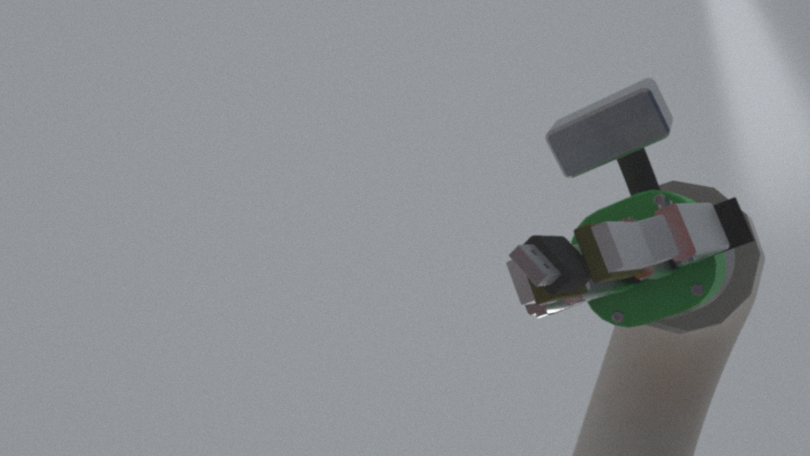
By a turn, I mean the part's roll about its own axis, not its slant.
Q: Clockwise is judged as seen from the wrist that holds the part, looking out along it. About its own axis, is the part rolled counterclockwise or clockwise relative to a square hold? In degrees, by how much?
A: Clockwise, 23°

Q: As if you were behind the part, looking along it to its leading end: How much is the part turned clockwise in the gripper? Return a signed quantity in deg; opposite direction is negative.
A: 23
